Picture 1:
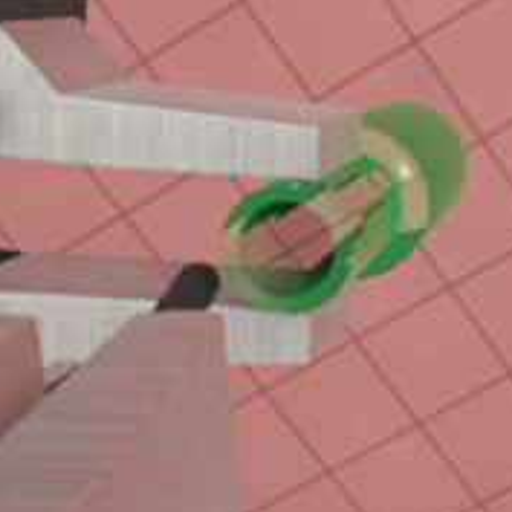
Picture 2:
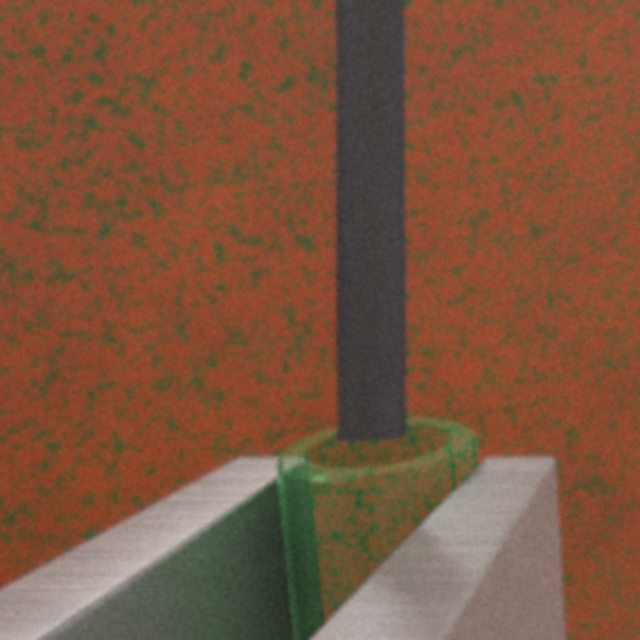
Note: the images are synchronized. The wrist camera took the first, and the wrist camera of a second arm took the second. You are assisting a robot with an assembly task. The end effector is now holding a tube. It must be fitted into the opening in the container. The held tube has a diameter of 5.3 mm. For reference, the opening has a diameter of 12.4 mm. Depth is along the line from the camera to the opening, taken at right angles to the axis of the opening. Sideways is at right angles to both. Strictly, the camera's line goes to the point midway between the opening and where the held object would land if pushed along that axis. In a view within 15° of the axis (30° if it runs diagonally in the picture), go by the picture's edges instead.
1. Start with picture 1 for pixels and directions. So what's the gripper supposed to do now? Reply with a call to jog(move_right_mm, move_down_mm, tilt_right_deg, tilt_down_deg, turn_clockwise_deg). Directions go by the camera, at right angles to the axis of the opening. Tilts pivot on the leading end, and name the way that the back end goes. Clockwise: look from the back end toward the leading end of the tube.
jog(9.7, -3.3, -11, 0, 0)
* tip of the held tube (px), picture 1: [198, 282]
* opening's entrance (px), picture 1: [285, 249]
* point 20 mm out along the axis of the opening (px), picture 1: [234, 286]
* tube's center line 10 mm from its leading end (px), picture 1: [186, 302]
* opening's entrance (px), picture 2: [379, 444]
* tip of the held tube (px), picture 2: [372, 437]
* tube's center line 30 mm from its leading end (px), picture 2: [370, 76]
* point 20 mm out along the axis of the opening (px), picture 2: [361, 229]
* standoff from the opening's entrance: 3.9 mm
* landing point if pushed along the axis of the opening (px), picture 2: [376, 482]
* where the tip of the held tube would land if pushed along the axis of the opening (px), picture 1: [209, 275]
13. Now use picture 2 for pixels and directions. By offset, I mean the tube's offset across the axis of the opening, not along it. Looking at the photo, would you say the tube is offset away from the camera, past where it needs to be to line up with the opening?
No
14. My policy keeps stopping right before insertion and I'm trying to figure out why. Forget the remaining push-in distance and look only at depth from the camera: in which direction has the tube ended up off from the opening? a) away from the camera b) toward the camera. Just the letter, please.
b
